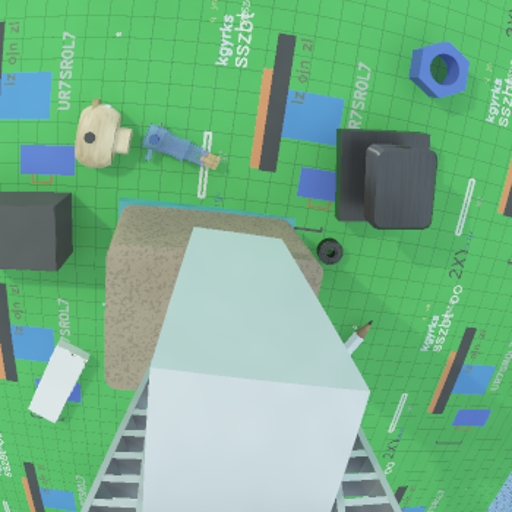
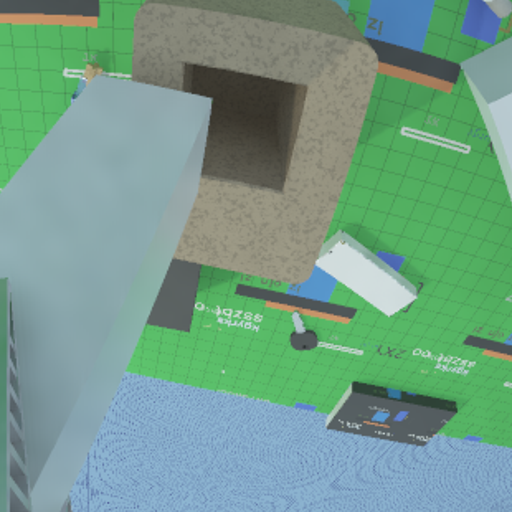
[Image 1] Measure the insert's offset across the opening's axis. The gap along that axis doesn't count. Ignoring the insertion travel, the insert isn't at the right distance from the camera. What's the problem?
It's too close to the camera.
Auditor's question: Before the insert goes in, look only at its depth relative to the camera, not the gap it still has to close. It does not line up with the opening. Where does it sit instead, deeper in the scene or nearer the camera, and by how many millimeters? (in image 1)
Nearer the camera, 31 mm
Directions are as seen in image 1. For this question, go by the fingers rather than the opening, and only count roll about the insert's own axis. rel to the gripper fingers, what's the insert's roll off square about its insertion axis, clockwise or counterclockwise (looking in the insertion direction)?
clockwise
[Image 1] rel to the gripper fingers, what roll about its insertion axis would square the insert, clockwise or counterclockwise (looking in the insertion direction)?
counterclockwise
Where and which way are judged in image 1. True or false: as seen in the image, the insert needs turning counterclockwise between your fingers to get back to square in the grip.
True
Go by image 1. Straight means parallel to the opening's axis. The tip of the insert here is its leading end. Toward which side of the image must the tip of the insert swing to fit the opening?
Left
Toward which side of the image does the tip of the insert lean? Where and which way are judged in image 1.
Right
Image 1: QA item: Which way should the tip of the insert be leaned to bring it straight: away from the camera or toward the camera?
The tip should be leaned 9° toward the camera.
